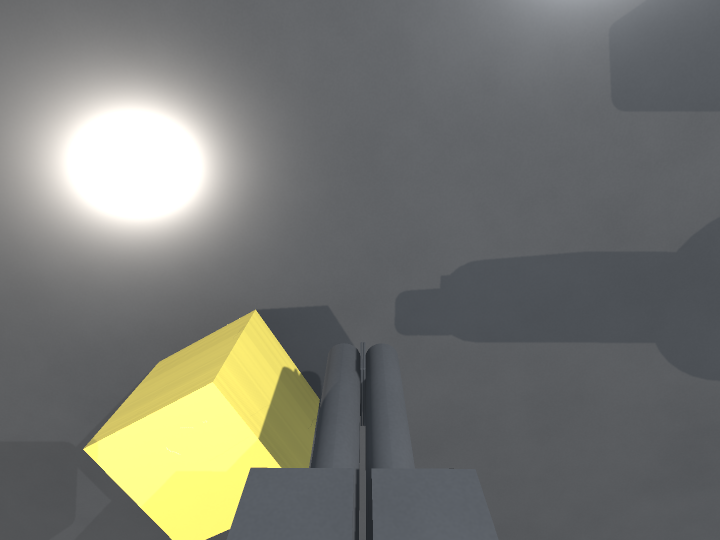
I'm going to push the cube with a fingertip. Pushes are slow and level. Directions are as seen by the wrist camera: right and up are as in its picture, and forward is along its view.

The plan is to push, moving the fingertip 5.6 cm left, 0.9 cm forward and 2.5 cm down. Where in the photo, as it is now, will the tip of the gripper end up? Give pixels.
[204, 434]

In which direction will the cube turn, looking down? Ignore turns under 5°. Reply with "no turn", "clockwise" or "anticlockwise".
anticlockwise

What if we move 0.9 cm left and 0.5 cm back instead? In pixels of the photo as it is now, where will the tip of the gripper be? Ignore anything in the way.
[334, 373]

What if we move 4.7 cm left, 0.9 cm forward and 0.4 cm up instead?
[227, 350]

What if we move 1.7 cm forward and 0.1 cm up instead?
[362, 356]
